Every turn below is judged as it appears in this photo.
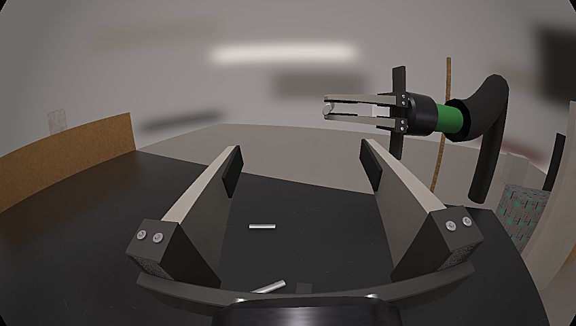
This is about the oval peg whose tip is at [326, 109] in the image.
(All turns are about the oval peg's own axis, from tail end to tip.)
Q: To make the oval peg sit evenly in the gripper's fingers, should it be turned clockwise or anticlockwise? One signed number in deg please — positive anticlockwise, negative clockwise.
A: 26
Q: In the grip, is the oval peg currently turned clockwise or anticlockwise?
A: Clockwise
